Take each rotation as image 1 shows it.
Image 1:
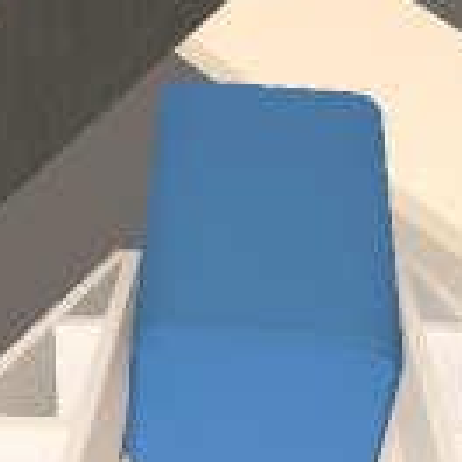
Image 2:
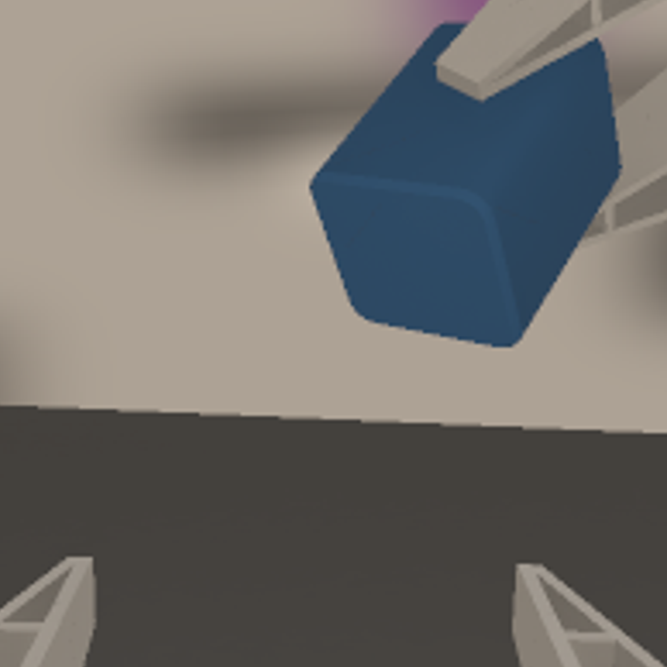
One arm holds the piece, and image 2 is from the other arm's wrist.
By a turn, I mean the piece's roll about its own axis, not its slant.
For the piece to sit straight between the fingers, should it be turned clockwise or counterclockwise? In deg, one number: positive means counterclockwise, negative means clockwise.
4
